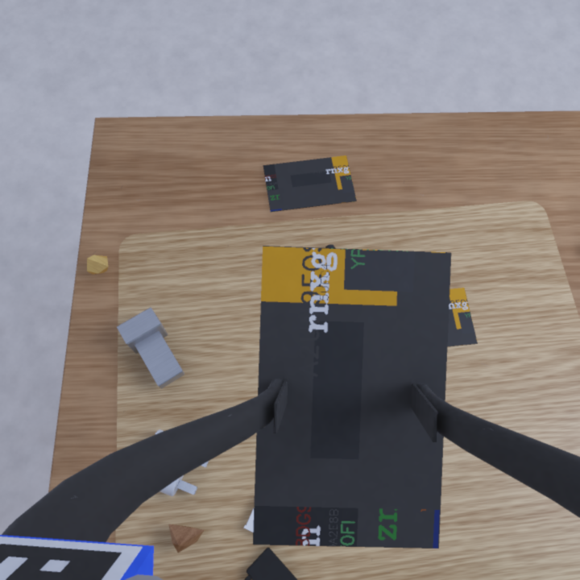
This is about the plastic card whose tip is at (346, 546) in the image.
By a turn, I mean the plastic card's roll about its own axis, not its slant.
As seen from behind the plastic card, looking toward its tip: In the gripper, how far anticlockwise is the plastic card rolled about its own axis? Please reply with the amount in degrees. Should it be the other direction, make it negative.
+6

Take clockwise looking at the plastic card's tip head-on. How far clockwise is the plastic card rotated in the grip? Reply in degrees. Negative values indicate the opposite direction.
+6

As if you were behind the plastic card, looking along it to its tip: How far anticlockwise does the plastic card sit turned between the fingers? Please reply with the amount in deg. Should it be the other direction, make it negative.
+6
